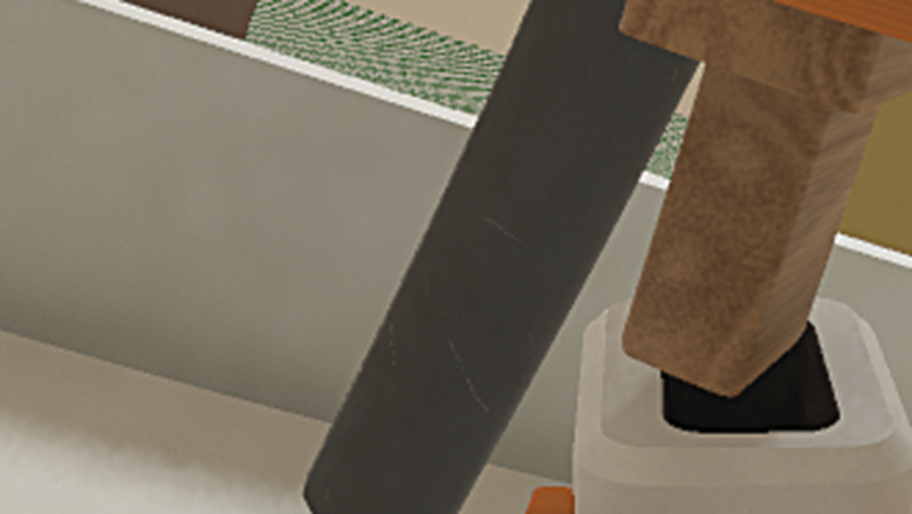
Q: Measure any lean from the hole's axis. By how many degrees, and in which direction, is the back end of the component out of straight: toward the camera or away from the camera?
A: 3.0°, away from the camera
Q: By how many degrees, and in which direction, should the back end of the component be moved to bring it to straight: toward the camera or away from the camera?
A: 3.0°, toward the camera
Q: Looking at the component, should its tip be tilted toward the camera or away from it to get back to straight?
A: away
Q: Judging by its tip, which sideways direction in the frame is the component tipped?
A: Left
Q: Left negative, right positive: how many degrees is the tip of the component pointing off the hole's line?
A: -16.2°
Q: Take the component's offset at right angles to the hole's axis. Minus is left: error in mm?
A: -2.6 mm
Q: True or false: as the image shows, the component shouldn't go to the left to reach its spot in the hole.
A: True
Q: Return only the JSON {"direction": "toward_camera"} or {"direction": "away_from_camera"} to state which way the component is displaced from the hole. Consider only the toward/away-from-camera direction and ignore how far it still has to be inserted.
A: {"direction": "toward_camera"}
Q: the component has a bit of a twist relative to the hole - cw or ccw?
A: cw
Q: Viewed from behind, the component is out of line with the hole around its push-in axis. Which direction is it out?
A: Clockwise
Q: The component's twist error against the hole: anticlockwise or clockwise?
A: The twist error is clockwise.
